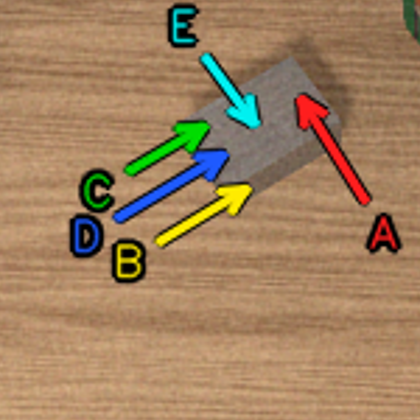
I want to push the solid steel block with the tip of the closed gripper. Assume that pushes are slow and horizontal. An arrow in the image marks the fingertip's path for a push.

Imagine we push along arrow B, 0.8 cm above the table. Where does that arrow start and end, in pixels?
From [160, 241] to [245, 189]

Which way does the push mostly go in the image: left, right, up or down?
right

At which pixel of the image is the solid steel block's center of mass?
[261, 132]

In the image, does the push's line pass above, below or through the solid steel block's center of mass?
Below it

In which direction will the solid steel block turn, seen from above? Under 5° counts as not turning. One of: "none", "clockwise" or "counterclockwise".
counterclockwise
